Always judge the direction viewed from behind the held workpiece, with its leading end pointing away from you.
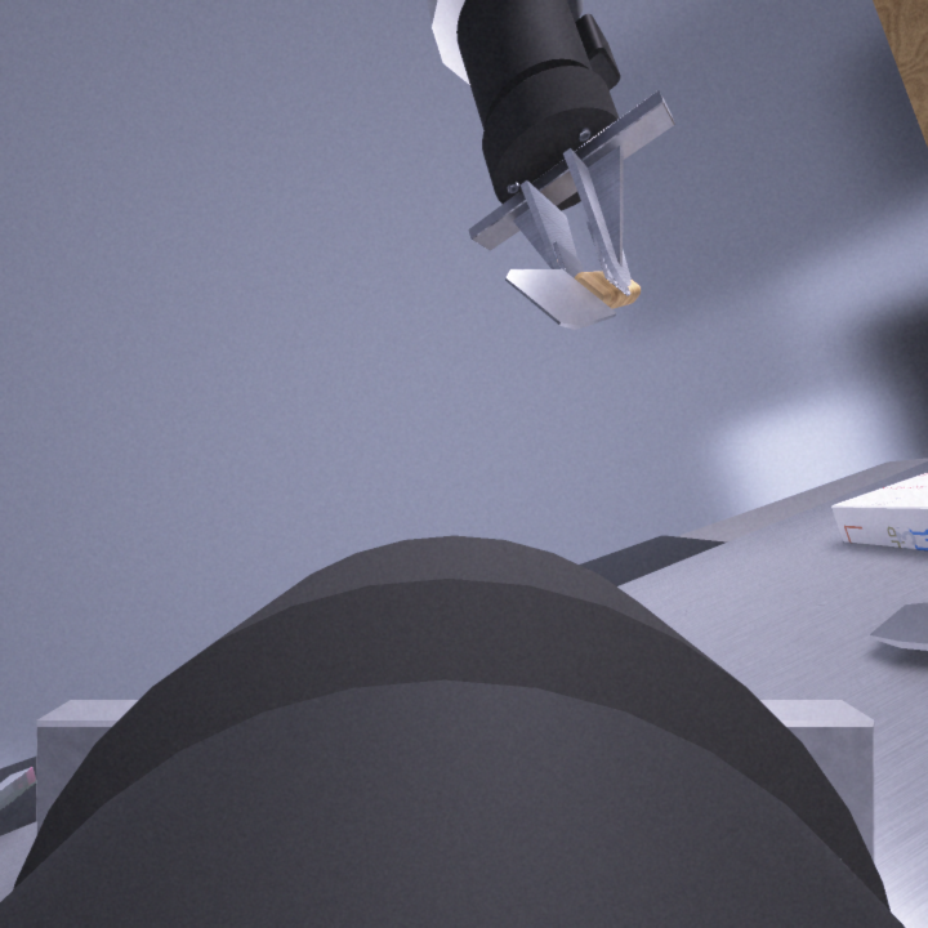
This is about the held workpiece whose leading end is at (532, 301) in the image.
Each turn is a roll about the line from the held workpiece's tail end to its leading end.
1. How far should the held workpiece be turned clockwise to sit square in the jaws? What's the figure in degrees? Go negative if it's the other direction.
-26
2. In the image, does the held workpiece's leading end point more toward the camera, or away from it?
toward
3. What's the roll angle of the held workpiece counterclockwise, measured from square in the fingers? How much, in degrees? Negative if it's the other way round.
-26
